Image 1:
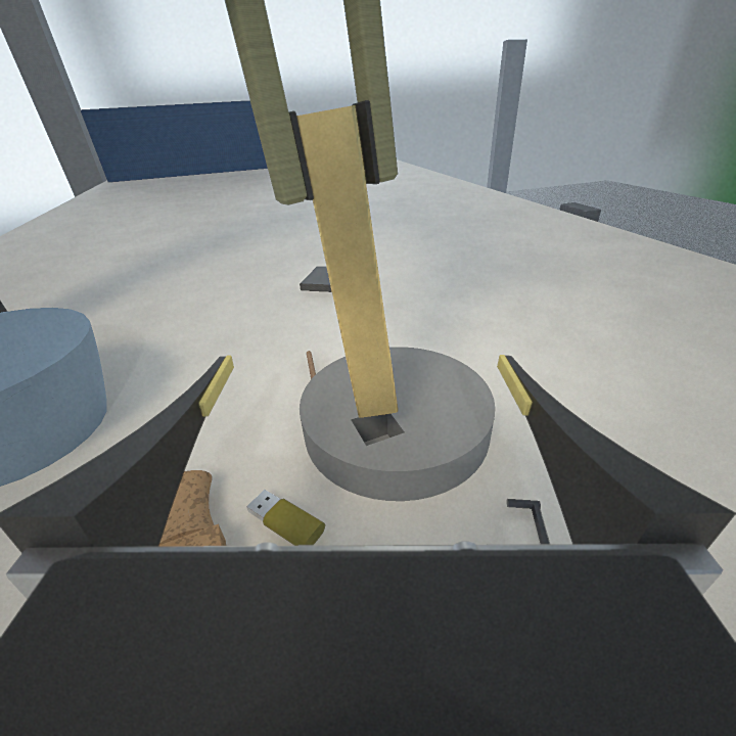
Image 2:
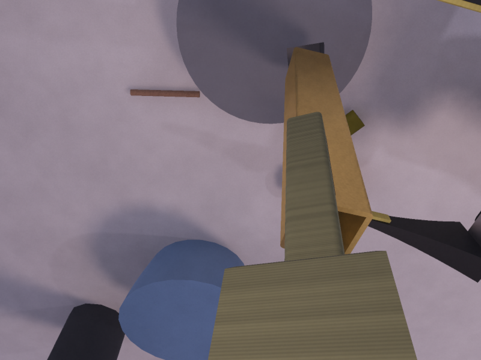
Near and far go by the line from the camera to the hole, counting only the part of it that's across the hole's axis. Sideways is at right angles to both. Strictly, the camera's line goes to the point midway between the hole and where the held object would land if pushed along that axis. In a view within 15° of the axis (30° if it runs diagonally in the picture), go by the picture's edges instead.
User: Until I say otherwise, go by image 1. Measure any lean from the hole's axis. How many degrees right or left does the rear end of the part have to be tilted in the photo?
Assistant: 6° right.
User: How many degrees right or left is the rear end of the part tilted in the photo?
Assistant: 6° left.
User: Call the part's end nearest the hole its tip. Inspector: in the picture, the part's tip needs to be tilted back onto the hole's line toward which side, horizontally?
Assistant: Left
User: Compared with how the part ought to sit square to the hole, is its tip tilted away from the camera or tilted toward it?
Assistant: Toward it
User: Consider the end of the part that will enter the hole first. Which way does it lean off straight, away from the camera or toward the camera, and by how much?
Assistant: Toward the camera, 3°
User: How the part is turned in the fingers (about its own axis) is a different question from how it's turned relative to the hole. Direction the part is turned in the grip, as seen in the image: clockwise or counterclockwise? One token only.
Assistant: clockwise
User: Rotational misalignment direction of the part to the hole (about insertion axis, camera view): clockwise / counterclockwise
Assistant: clockwise
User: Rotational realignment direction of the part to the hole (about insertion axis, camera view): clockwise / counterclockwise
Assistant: counterclockwise
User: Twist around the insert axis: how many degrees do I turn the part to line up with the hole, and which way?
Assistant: 21°, counterclockwise
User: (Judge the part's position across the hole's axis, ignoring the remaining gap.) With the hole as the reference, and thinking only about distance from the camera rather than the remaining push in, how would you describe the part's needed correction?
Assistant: Closer to the camera
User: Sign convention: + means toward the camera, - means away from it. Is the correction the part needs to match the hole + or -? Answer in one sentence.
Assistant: The correction is +.
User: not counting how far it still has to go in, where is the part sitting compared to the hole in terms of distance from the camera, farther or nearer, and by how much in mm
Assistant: farther, 1.8 mm
